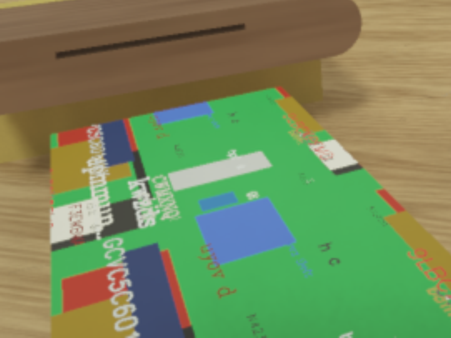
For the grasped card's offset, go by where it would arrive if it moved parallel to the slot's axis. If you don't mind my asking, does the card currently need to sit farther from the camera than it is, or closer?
closer
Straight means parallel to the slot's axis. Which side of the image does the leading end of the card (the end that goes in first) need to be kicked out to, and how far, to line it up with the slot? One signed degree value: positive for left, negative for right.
-3°
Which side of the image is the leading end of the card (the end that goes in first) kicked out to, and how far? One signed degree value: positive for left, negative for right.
3°
